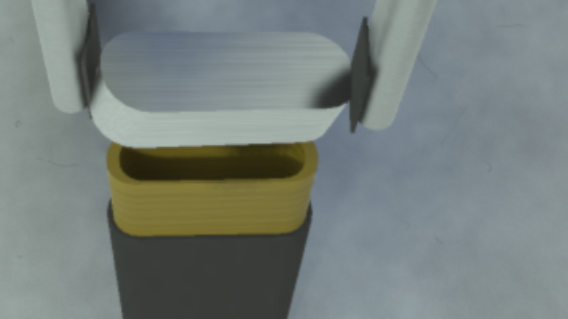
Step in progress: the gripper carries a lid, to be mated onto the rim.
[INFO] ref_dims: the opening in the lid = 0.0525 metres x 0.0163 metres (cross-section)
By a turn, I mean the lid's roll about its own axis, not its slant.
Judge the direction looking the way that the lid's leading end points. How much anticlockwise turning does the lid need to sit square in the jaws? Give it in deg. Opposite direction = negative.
-15

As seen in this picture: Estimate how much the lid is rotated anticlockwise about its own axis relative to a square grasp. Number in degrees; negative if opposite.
15

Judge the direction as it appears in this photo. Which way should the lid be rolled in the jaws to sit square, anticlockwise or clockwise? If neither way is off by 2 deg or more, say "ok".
Clockwise

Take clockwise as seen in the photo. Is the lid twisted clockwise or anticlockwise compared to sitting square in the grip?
Anticlockwise
